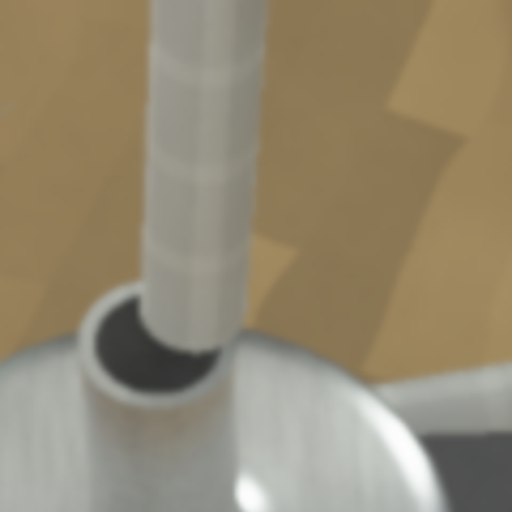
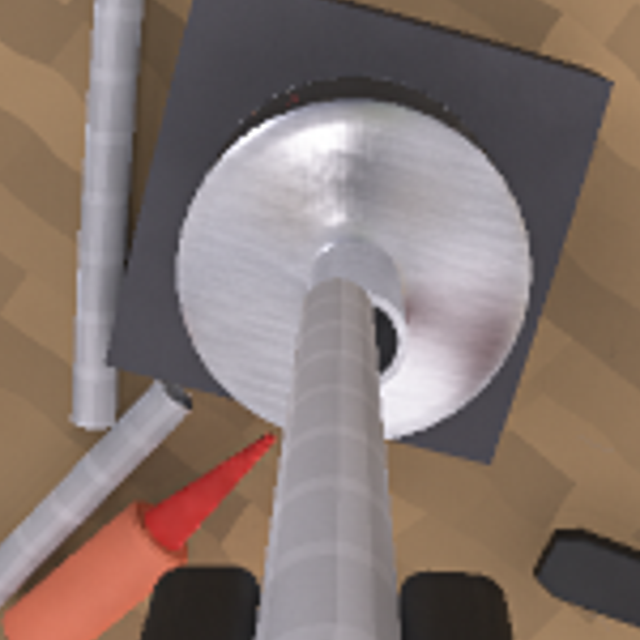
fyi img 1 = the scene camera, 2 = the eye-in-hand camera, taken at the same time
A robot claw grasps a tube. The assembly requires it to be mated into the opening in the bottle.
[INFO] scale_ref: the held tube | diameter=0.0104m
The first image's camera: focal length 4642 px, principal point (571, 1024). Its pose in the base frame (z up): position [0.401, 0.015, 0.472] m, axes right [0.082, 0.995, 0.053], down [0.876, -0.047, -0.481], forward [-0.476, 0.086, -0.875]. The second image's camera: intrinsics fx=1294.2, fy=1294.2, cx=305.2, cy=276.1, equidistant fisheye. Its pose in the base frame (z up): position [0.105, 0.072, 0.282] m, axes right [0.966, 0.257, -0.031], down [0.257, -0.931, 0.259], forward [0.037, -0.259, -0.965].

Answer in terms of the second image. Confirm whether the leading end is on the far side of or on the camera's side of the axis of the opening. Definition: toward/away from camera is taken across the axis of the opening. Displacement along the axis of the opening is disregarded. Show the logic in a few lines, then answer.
The second image: leading end at (337, 313), opening at (355, 342)
The first image: leading end at (193, 309), opening at (157, 343)
Let g be the gap along the axis, d the offset away from the second image's camera, and s the offset to the right in the second image
s ≈ -2.6 mm
In the second image it looks -4.2 mm out along the axis: 0.31 g + 0.95 d + 0.02 s = -4.2
In the first image it looks 3.2 mm out along the axis: 0.6 g - 0.21 d - 0.77 s = 3.2
Solving: g = 0.4 mm, d = -4.5 mm
Answer: camera's side
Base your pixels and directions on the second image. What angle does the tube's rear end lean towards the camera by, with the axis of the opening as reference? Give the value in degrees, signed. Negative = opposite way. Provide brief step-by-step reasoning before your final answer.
If it were straight, the tube would be seen about 17° from end-on
It's seen about 14° from end-on
Its rear end leans 17 - 14 = 3° towards the camera, so its leading end points away from the camera
Answer: 3
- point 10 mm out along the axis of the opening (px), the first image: (155, 280)
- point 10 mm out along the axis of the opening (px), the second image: (355, 364)
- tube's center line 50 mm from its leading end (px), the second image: (334, 423)
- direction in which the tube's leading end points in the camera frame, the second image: [0.03, -0.21, 0.98]
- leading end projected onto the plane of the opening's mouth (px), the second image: (337, 312)
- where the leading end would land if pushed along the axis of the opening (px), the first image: (193, 311)
